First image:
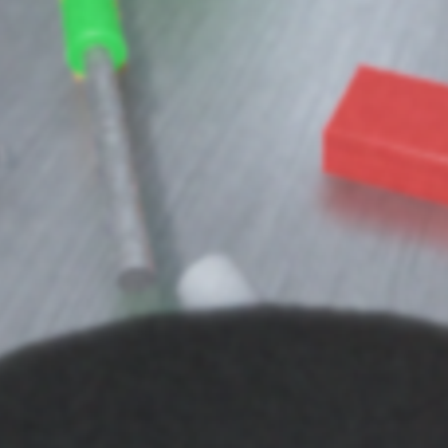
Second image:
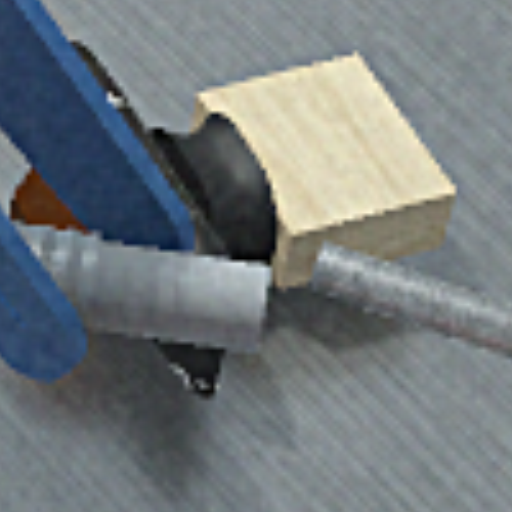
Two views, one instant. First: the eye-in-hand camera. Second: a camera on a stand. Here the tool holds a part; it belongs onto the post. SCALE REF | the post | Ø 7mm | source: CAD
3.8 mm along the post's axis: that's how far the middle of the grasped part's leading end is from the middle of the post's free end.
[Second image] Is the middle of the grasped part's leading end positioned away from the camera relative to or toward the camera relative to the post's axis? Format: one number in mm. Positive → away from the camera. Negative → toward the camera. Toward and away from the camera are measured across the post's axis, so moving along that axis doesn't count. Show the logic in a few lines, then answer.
The second image: leading end at (263, 309), post at (317, 265)
The first image: leading end at (207, 279), post at (136, 279)
Let g be the gap along the axis, d the offset away from the second image's camera, and s the offset downward in the second image
s ≈ 8.1 mm
In the second image it looks 4.8 mm out along the axis: 0.99 g - 0.11 d = 4.8
In the first image it looks 12.2 mm across the axis (right is positive): -0.69 d + 0.72 s = 12.2
Solving: g = 3.8 mm, d = -9.2 mm
Answer: -9.2

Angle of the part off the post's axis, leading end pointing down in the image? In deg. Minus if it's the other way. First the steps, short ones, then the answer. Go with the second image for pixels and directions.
Leading end at (263, 309)
20 mm back along its center line: (116, 288)
If it were straight, that would be at (125, 261)
The difference has a component of 27.8 px down in the image
At about 7.36 px/mm, that's 27.8 / 7.36 = 3.8 mm
Its tail end leans asin(3.8 / 20) = 11° that way, so its leading end points up in the image
Answer: -11

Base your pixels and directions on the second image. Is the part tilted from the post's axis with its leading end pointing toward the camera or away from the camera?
away
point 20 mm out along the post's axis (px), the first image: (154, 371)
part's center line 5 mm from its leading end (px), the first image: (221, 298)
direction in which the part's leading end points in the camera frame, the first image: [-0.52, -0.63, 0.58]
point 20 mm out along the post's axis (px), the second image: (181, 218)
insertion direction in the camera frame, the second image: [0.90, 0.35, -0.27]
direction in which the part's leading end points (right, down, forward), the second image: [0.98, 0.15, -0.09]
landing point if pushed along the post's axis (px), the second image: (289, 318)
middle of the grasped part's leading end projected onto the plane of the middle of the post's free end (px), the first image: (203, 263)

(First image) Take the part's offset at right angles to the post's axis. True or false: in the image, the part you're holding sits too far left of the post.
False

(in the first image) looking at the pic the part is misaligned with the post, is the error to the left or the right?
to the right
